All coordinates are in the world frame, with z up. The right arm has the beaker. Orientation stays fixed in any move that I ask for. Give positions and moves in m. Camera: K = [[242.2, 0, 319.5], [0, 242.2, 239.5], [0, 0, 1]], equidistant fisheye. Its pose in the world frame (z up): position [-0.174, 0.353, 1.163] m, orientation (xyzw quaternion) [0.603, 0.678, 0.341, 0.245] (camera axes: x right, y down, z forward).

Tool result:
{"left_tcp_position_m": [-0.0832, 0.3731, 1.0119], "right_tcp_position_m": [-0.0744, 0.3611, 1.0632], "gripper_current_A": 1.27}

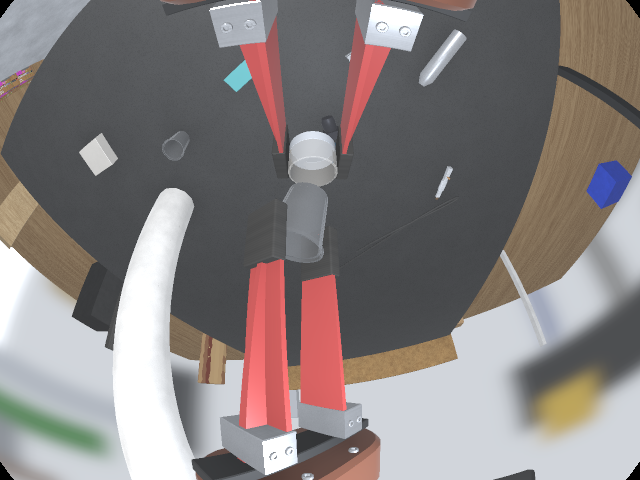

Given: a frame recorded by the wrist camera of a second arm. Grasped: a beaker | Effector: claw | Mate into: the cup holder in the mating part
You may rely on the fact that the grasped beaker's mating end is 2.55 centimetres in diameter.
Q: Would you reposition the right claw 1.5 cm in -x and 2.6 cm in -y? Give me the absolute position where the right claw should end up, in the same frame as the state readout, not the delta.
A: [-0.0894, 0.3351, 1.0632]
